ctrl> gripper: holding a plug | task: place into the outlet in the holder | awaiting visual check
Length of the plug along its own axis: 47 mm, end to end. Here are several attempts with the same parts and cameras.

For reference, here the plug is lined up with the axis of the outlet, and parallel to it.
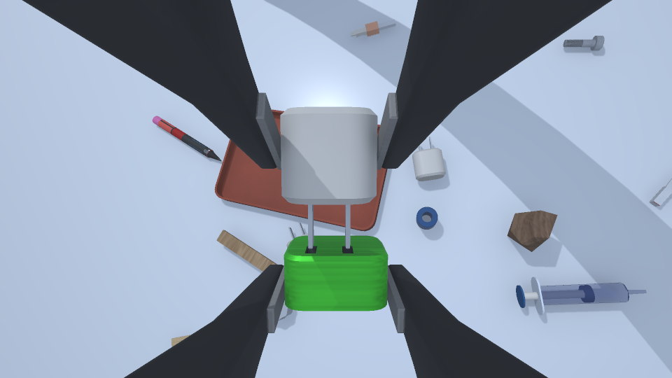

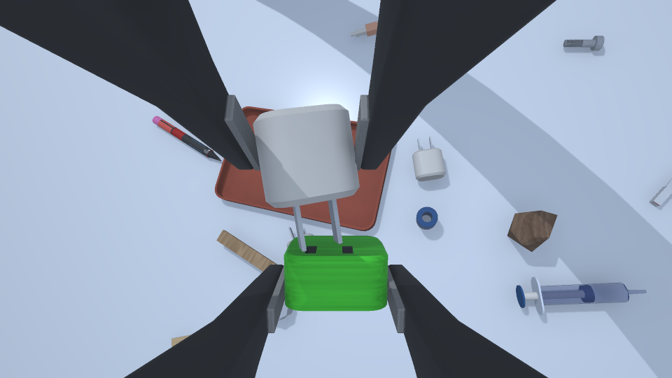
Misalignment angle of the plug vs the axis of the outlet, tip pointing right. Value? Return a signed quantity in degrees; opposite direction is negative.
8
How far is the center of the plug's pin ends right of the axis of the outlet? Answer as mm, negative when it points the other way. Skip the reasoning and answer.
-2.9
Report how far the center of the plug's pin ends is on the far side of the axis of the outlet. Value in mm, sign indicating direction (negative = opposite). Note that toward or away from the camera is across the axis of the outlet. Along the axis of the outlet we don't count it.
0.0
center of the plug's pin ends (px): (320,246)
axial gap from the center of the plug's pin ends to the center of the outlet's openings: 1.3 mm

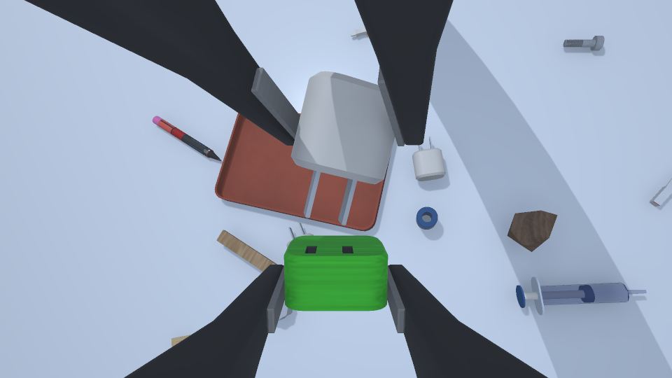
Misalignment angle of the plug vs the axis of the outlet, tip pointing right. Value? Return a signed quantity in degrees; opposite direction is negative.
-14
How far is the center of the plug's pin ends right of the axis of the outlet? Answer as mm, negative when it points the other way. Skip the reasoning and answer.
-1.8
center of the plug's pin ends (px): (324,219)
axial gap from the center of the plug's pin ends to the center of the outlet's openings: 10.6 mm

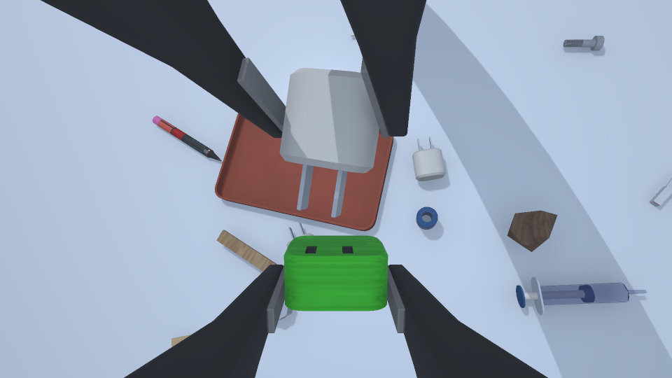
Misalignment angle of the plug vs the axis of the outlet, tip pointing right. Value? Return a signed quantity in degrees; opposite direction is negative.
-9
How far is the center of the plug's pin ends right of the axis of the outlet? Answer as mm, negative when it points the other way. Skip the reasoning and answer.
-3.7
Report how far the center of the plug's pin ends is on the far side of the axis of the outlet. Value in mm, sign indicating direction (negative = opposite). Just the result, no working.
1.8
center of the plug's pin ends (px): (318,213)
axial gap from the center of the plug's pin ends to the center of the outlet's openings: 12.6 mm

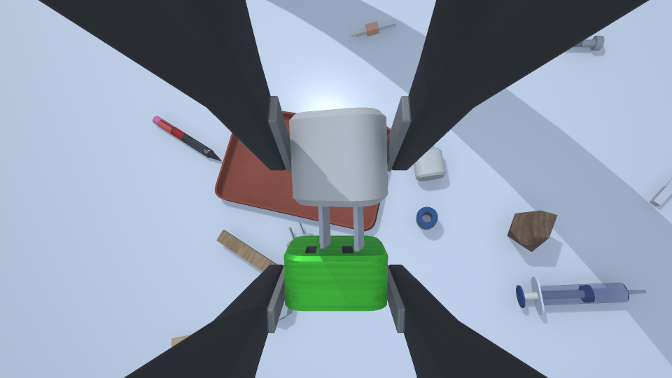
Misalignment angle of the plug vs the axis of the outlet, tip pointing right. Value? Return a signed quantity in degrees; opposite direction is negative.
2
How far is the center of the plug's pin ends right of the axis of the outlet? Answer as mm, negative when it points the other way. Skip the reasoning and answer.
4.5
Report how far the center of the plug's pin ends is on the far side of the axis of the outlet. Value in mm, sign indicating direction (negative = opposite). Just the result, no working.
0.2
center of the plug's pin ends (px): (342,248)
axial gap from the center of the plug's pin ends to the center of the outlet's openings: 0.4 mm

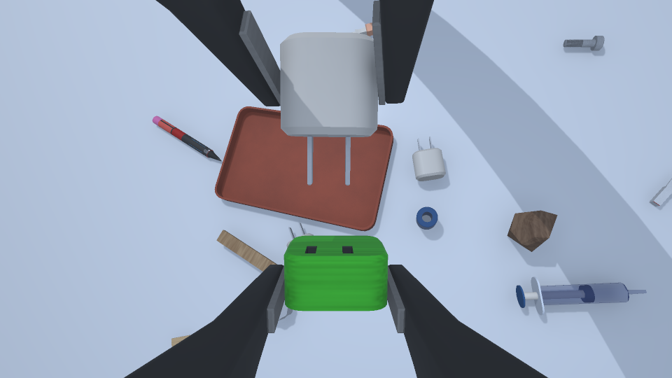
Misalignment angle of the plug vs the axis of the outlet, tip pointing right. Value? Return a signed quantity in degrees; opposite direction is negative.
-1
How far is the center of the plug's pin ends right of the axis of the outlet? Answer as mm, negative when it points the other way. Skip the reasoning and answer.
-0.2
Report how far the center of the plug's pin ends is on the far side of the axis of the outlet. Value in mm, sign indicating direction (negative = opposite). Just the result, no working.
0.2
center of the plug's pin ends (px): (328,184)
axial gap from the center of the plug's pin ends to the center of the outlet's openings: 22.8 mm

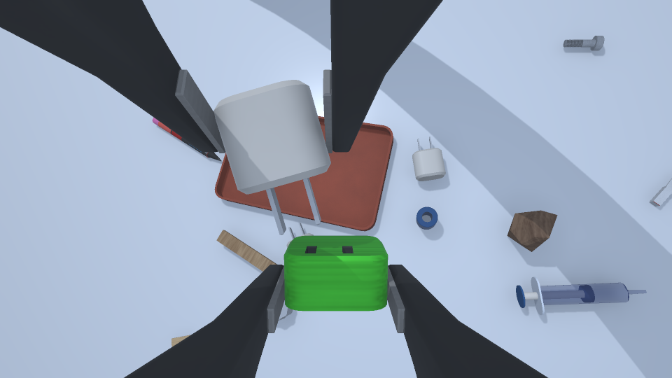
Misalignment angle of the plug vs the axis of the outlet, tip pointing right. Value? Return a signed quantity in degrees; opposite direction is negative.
16
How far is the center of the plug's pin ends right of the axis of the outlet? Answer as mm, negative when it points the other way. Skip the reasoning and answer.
-9.7
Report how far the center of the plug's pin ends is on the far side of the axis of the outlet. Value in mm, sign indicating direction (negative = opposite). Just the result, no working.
-0.4
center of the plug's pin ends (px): (301,227)
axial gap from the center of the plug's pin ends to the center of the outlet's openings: 8.0 mm

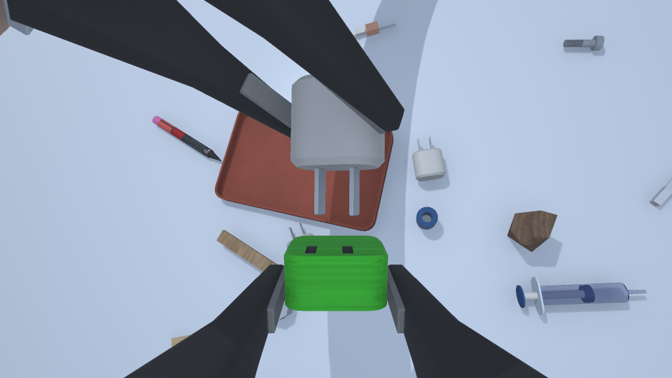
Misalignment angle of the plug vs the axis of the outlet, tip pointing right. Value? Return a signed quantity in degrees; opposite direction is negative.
-1
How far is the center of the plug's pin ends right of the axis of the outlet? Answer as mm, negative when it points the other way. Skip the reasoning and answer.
2.6
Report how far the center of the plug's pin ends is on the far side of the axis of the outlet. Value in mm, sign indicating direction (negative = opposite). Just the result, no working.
-0.2
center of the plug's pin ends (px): (336,215)
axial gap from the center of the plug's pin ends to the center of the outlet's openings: 12.2 mm
